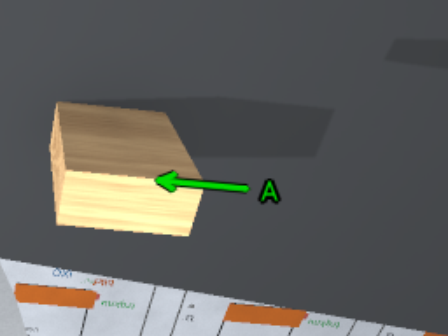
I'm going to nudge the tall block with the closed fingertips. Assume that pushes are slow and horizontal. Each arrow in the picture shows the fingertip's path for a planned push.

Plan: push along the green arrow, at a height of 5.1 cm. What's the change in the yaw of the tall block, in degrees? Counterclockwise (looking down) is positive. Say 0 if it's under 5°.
0
